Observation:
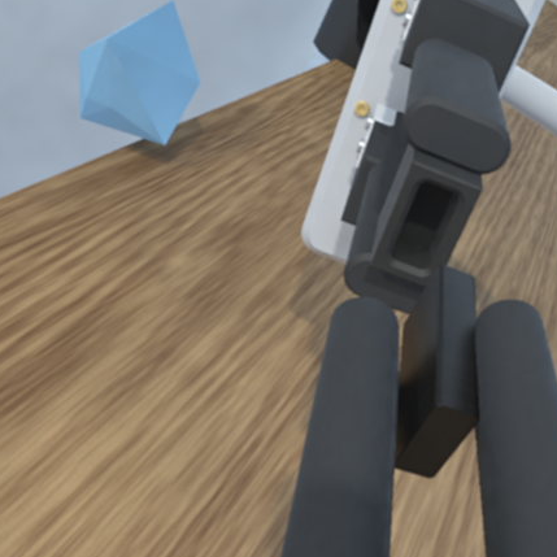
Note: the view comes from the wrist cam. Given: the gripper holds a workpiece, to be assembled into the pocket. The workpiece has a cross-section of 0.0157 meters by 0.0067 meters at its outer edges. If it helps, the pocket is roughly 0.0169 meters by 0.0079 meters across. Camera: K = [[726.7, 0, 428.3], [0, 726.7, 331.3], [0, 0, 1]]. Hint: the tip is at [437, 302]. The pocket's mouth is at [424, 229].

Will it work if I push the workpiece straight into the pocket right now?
Not yet. Tilt the workpiece's rear end 12° closer to the camera, pivoting on its tip. Roll it 3° counterclockwise, as seen from its rear end. Shift the workpiece 2.8 mm left and 5.3 mm closer to the camera. Then slide it straight in.

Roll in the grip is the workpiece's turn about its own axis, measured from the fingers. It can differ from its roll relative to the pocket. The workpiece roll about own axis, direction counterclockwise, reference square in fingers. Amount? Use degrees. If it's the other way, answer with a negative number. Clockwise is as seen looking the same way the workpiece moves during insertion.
-23
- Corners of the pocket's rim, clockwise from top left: [421, 181], [462, 197], [426, 274], [388, 260]
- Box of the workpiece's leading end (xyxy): [401, 262, 477, 339]
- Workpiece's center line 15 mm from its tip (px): [436, 367]
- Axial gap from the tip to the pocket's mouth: 17.8 mm
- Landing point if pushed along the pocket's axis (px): [438, 256]
